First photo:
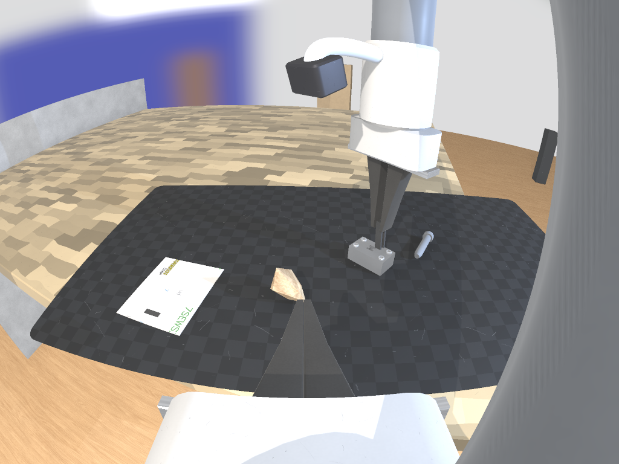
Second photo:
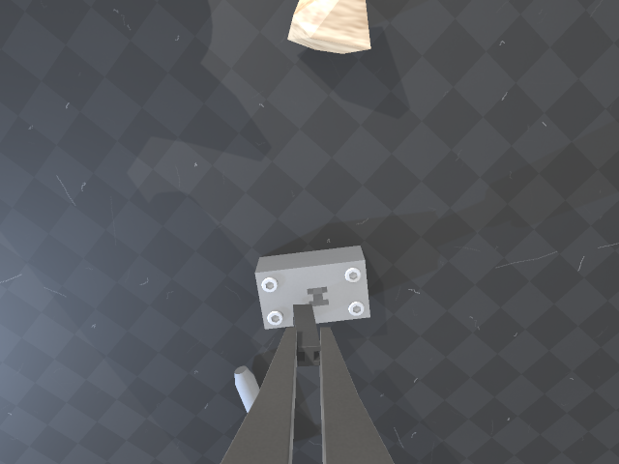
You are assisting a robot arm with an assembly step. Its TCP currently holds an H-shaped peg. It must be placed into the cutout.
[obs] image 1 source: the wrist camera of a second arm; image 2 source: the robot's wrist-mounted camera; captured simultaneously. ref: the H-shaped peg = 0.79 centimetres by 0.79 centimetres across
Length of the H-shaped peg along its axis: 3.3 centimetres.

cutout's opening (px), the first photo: (371, 248)
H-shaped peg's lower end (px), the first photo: (379, 247)
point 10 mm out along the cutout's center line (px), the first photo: (372, 240)
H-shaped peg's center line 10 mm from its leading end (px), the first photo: (380, 239)
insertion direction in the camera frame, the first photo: [-0.01, 0.84, 0.54]
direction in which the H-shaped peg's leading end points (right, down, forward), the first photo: [0.05, 0.87, 0.49]
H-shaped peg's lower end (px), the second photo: (302, 312)
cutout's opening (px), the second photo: (317, 296)
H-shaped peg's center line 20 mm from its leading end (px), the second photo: (306, 337)
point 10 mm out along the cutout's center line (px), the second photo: (318, 308)
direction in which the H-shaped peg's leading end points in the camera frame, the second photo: [-0.10, -0.28, 0.95]
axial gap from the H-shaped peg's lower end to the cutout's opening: 0.0018 m
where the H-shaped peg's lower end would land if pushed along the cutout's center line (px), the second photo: (302, 310)
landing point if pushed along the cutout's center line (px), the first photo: (379, 248)
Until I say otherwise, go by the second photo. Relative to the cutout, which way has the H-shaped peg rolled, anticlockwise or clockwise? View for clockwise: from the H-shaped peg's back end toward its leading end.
clockwise
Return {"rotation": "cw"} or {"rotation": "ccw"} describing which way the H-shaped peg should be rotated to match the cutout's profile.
{"rotation": "ccw"}
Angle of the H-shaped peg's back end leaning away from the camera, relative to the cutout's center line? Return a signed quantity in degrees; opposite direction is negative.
-0.9
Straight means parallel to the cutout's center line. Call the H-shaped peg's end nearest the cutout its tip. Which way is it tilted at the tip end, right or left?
left
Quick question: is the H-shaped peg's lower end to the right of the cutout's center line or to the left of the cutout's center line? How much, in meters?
0.0065 m left
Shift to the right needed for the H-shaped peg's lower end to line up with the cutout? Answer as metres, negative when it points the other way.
0.0065
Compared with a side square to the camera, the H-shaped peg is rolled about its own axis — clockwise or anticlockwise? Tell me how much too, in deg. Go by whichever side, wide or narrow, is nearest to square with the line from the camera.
8.1 degrees clockwise
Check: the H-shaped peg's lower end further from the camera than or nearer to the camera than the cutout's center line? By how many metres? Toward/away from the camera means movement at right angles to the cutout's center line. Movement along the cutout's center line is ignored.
0.0064 m further
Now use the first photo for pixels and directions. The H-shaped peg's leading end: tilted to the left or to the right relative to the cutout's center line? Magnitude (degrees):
4.7 degrees right
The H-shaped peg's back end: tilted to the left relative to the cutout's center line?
yes
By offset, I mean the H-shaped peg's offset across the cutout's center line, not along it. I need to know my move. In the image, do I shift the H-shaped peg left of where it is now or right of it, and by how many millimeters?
Left of it, 9.1 mm
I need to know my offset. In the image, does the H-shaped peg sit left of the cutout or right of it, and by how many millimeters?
Right of it, 9.1 mm
